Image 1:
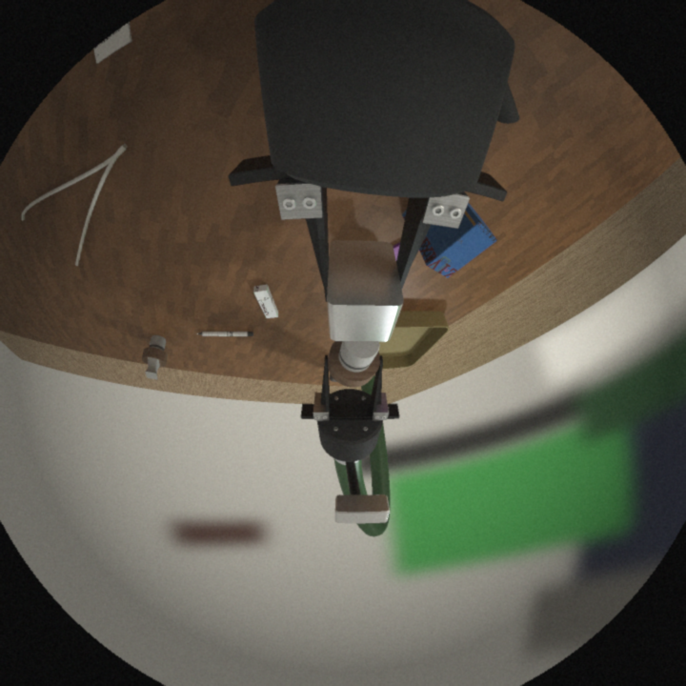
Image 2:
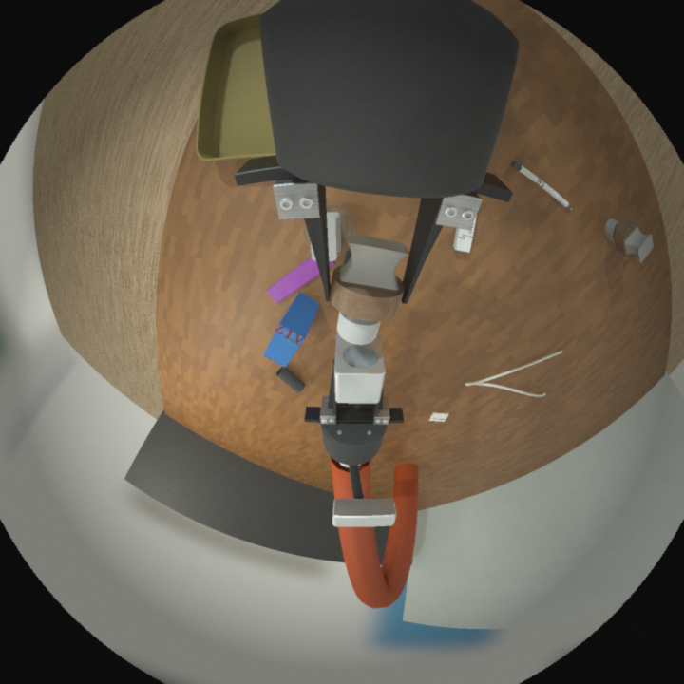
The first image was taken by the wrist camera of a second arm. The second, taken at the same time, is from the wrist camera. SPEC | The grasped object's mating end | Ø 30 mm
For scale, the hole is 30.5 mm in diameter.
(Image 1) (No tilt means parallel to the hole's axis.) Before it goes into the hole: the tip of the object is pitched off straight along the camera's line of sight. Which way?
Away from the lens
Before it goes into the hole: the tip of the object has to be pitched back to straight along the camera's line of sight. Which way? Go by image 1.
Toward the lens
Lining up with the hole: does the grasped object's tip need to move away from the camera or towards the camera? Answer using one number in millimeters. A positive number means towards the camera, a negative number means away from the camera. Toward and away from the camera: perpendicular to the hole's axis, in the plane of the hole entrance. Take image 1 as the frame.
-4.7
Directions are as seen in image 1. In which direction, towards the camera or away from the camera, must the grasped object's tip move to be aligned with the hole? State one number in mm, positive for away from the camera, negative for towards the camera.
4.7
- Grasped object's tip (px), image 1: [362, 342]
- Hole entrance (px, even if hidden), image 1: [358, 315]
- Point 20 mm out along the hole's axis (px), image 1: [356, 329]
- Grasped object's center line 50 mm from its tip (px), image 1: [350, 366]
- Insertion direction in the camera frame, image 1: [0.01, -0.47, -0.88]
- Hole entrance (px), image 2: [360, 355]
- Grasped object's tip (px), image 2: [356, 331]
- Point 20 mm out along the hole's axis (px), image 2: [362, 337]
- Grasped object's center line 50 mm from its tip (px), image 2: [371, 270]
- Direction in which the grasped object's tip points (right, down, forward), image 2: [-0.15, 0.74, 0.66]
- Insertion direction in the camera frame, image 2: [0.00, 0.75, 0.66]
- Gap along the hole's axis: 29.8 mm
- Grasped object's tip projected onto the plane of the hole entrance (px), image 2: [355, 359]
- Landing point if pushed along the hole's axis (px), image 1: [365, 321]
